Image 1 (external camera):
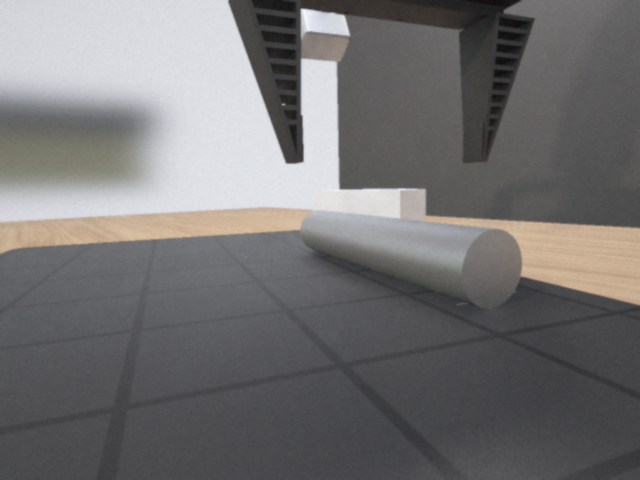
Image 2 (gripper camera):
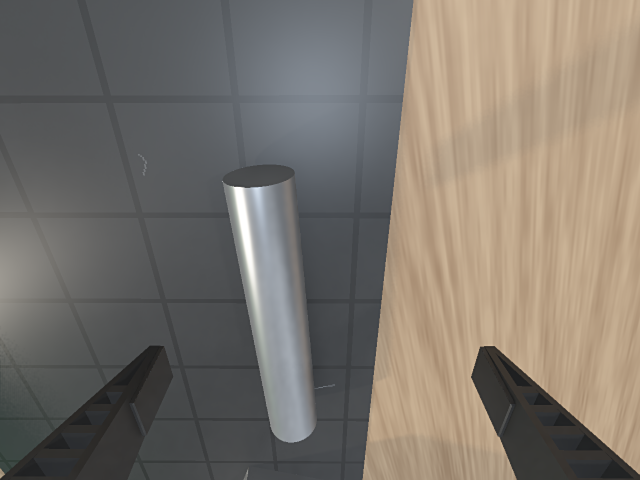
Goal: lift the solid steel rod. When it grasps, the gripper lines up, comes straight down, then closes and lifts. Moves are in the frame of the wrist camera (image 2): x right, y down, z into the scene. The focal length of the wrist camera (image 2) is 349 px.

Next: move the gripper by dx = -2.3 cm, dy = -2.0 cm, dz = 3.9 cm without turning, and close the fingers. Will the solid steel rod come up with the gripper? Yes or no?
Yes

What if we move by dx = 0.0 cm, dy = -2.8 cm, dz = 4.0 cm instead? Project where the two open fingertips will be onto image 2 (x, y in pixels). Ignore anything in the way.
[206, 272] and [436, 272]

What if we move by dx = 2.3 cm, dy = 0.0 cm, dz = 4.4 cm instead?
[257, 328] and [481, 329]

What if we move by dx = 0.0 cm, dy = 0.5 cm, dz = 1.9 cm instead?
[189, 356] and [453, 356]

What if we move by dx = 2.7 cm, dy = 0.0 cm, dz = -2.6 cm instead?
[228, 393] and [615, 394]
